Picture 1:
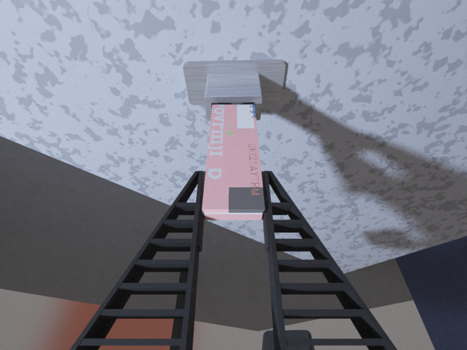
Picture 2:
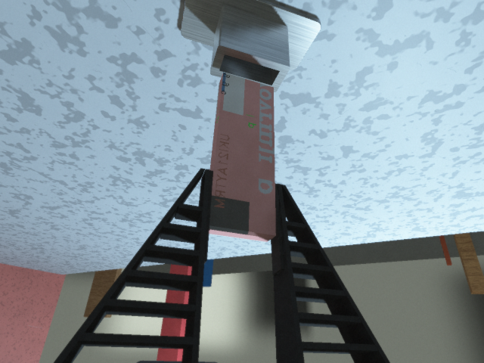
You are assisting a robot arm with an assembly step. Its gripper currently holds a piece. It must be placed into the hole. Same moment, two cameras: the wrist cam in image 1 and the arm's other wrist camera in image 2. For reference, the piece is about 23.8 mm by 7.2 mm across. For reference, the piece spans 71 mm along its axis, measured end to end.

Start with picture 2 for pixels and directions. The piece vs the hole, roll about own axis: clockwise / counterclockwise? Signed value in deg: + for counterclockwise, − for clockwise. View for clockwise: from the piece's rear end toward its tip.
-1

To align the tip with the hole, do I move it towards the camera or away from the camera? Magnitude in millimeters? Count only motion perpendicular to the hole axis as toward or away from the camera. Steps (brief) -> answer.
Picture 2: tip at (246, 84), hole at (249, 70)
Picture 1: tip at (233, 109), hole at (233, 109)
Let g be the gap along the axis, d the offset away from picture 2's camera, and s the offset to the right in picture 2
s ≈ -1.1 mm
In picture 2 it looks 5.7 mm out along the axis: 0.66 g + 0.75 d = 5.7
In picture 1 it looks 0.0 mm out along the axis: 0.56 g - 0.78 d + 0.26 s = 0.0
Solving: g = 5.0 mm, d = 3.2 mm
Answer: towards, 3.2 mm
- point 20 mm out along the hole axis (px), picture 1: (233, 130)
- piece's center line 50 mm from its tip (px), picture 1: (233, 175)
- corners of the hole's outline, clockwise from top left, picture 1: (211, 102), (255, 102), (254, 115), (212, 116)
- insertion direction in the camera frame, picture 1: [0.00, -0.75, 0.66]
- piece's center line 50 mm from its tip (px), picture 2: (242, 181)
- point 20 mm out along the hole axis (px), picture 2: (248, 104)
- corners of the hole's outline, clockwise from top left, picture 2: (224, 54), (279, 71), (271, 85), (219, 70)
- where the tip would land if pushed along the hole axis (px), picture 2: (246, 76)
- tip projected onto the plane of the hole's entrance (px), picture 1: (233, 104)

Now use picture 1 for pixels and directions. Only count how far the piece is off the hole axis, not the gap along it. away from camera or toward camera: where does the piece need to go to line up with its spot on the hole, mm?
away from camera, 3.4 mm

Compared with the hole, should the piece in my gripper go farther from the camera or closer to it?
It should go farther from the camera.
